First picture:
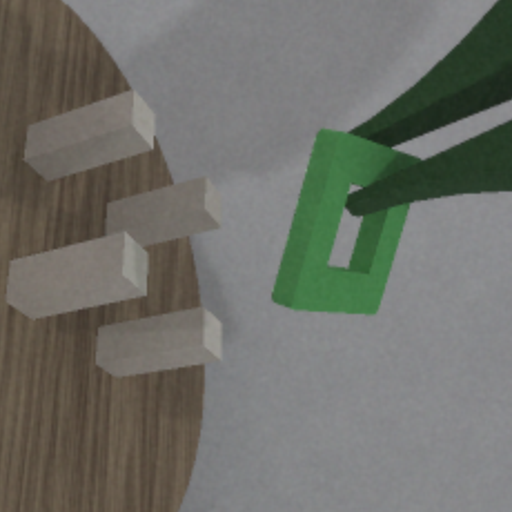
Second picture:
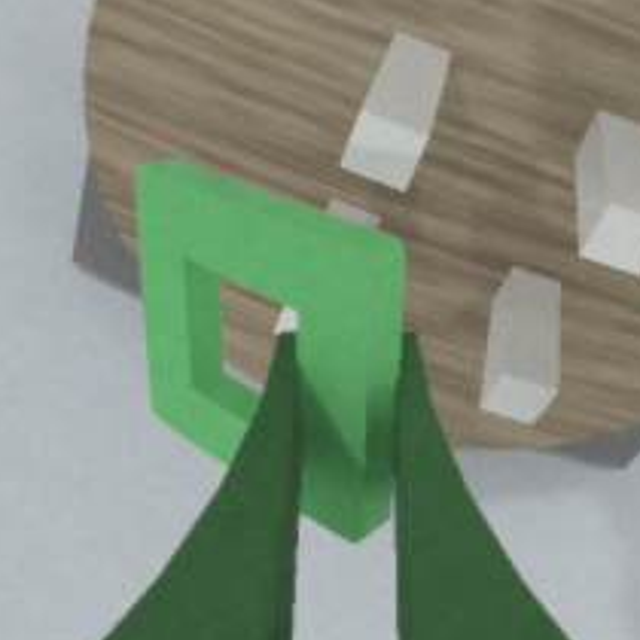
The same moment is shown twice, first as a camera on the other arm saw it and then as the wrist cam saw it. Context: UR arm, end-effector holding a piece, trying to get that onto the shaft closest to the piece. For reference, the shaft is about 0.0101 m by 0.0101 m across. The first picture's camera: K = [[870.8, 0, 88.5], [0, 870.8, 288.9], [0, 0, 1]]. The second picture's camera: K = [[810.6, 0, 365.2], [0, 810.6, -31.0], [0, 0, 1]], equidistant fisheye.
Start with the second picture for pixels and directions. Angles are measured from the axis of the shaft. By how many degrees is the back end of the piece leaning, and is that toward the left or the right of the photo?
31.3°, toward the left.
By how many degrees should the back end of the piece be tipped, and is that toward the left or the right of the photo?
31.3°, toward the right.
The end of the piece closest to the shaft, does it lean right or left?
It leans right.
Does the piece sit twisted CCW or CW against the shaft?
It sits twisted 23.5° CCW.
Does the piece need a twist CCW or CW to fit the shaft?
It needs a 23.5° twist CW.
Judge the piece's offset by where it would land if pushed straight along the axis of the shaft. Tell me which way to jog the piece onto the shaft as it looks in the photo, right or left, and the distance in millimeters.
Right, 3.5 millimeters
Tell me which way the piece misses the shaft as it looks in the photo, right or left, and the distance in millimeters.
Left, 3.5 millimeters
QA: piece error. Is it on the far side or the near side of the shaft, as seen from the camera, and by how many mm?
Near side, 2.7 mm
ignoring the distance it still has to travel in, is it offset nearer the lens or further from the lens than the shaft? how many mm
nearer the lens, 2.7 mm
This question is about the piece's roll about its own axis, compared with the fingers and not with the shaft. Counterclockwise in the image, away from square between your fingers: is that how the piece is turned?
No
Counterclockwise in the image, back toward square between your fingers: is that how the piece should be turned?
Yes
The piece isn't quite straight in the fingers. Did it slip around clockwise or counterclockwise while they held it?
It slipped around clockwise, 2.1 degrees.
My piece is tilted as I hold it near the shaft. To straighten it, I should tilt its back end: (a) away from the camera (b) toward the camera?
a
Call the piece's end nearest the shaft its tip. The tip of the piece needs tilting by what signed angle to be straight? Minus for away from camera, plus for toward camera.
+2.7°
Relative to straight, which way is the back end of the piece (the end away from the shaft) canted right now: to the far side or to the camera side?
Camera side
